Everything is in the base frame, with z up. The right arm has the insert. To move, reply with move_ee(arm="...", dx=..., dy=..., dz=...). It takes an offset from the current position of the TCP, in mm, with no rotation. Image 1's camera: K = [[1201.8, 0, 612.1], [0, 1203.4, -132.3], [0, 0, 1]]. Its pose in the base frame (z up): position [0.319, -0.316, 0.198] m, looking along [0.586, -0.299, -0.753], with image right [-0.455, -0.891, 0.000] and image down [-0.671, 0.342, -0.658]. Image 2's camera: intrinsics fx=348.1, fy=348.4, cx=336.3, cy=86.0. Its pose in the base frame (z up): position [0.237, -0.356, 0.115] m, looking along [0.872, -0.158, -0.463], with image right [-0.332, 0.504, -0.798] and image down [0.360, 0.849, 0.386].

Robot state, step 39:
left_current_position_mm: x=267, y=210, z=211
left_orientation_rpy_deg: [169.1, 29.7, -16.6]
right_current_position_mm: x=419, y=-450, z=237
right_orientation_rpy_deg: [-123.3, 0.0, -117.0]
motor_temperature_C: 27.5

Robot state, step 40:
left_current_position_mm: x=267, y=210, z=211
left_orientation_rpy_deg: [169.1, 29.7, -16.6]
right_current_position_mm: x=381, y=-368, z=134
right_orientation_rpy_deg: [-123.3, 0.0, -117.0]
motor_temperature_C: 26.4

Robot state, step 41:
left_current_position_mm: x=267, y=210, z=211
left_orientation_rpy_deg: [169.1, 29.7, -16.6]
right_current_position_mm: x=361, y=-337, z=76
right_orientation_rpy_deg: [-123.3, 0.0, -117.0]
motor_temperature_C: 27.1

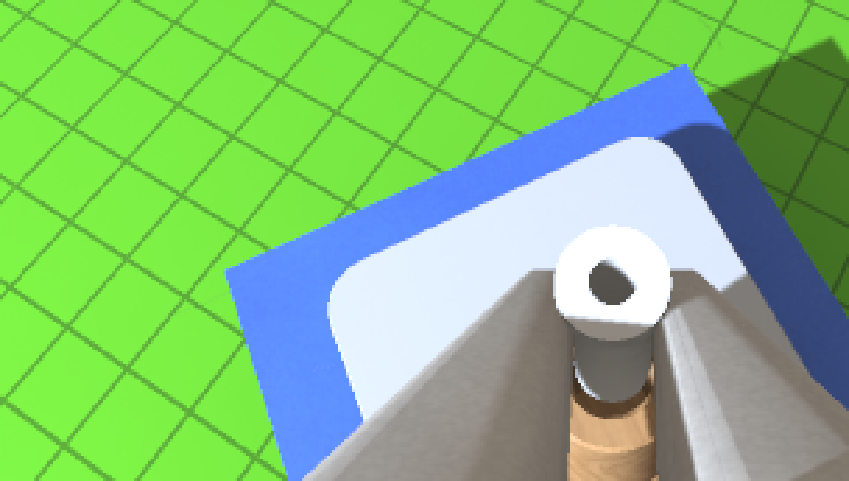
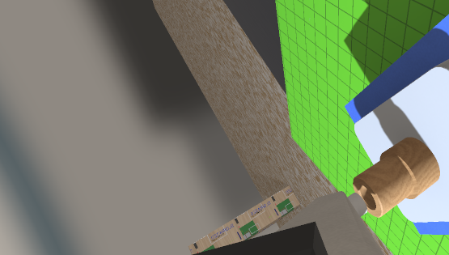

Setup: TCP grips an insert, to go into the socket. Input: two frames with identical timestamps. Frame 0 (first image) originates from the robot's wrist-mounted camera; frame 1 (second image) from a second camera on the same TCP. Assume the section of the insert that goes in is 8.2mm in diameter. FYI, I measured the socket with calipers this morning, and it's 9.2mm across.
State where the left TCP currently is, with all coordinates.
x=267, y=210, z=211
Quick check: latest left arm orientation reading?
[169.1, 29.7, -16.6]
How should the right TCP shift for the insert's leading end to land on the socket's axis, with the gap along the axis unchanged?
move_ee(arm="right", dx=0, dy=0, dz=0)
